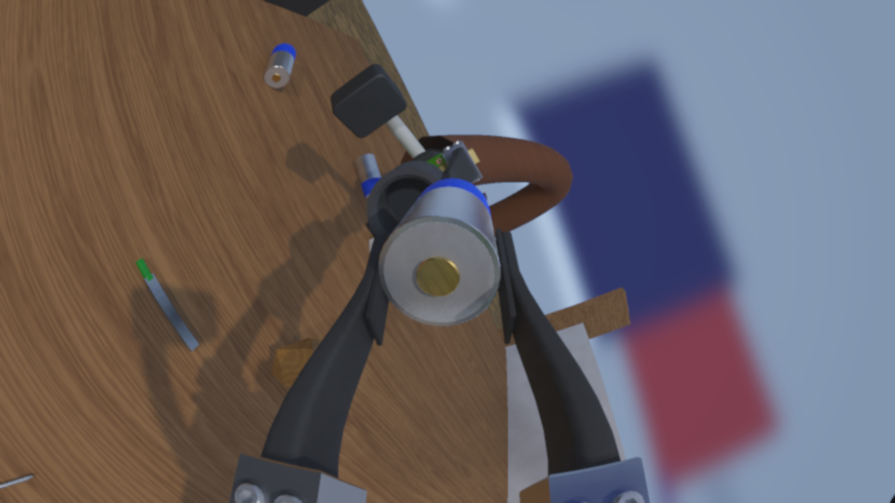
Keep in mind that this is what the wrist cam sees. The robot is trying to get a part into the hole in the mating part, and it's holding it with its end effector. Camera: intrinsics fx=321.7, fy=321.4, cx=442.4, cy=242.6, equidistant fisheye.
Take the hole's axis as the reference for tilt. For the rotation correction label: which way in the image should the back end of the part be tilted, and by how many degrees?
Right, 3°
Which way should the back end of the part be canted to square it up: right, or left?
It should be canted right.
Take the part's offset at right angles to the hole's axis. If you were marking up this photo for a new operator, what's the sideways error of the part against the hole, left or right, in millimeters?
Right, 21.7 mm
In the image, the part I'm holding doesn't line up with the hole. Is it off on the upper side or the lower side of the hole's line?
upper
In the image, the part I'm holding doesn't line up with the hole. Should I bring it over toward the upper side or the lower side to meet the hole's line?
lower
